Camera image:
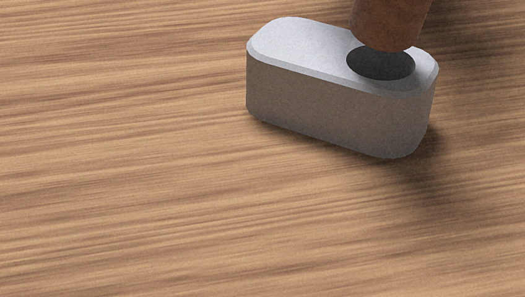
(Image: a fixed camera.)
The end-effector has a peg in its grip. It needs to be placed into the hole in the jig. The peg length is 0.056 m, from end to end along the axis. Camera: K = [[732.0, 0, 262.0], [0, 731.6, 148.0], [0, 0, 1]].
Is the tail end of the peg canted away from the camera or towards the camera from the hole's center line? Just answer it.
towards
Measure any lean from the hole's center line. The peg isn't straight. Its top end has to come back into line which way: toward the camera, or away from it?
away
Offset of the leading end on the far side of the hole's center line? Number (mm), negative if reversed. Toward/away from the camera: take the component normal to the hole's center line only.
-1.0
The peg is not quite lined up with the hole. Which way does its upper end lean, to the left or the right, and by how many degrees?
To the right, 8°
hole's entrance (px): (380, 61)
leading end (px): (383, 27)
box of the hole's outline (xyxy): [346, 44, 415, 80]
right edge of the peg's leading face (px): (418, 35)
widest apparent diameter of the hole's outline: 70 px
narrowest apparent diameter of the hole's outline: 35 px
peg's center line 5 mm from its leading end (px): (387, 15)
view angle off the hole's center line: 59 degrees
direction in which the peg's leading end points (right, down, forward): [-0.13, 0.63, 0.77]
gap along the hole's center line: 13.2 mm
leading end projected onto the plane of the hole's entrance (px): (378, 63)
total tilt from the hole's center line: 14 degrees
